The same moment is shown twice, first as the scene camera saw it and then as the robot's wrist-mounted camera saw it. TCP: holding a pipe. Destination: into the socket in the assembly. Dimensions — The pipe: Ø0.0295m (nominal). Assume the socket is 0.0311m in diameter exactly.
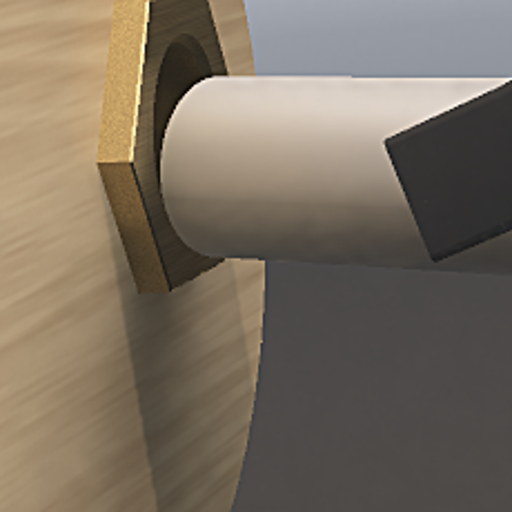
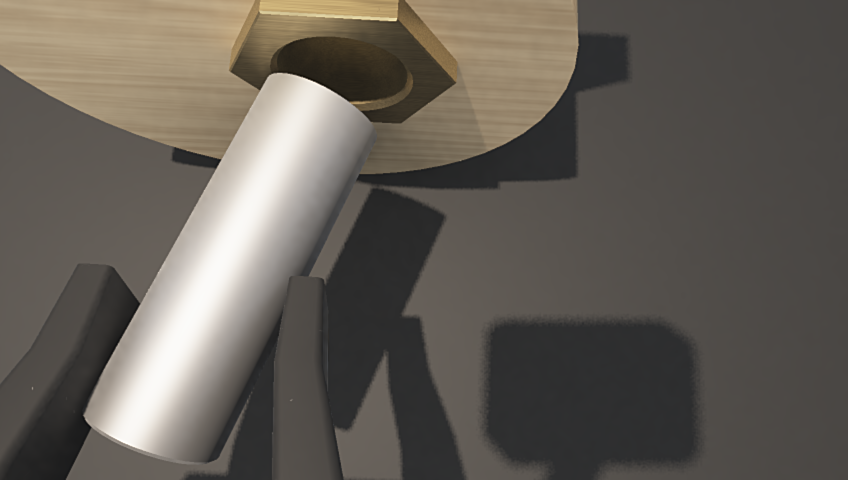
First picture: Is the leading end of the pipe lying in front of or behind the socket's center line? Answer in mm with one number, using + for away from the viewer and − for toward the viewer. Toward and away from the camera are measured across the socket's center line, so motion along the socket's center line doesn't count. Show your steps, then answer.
The first picture: tip at x=218, y=167, socket at x=188, y=136
The second picture: tip at x=322, y=111, socket at x=342, y=78
Let g be the gap along the axis, d the offset away from the first picture's camera, and s the offset downward in the first picture
s ≈ 5.2 mm
In the first picture it looks 4.8 mm out along the axis: 0.94 g + 0.34 d = 4.8
In the second picture it looks -4.1 mm across the axis (right is positive): 1.0 d + 0.04 s = -4.1
Solving: g = 6.7 mm, d = -4.3 mm
Answer: -4.3
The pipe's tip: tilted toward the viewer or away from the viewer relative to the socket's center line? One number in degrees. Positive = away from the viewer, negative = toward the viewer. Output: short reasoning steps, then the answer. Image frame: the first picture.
If it were straight, the pipe would be seen about 71° from end-on
It's seen about 50° from end-on
Its tail end leans 71 - 50 = 21° toward the viewer, so its tip points away from the viewer
Answer: +21
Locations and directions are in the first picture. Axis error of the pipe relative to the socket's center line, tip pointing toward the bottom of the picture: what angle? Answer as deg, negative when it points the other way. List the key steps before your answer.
Tip at x=218, y=167
30 mm back along its center line: x=361, y=172
If it were straight, that would be at x=391, y=160
The difference has a component of 10.3 px toward the bottom of the picture
At about 6.34 px/mm, that's 10.3 / 6.34 = 1.6 mm
Its tail end leans asin(1.6 / 30) = 3° that way, so its tip points toward the top of the picture
Answer: -3
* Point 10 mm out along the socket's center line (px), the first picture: x=244, y=134
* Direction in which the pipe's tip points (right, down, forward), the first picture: [-0.73, -0.18, 0.66]
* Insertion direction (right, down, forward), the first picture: [-0.92, -0.05, 0.38]
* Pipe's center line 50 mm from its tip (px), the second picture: x=224, y=297
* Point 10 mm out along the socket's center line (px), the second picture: x=339, y=116
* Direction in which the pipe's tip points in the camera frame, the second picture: [0.40, -0.89, 0.21]
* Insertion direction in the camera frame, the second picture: [0.05, -0.97, 0.23]
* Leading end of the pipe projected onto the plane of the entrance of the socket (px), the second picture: x=324, y=86
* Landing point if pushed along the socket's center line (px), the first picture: x=180, y=169
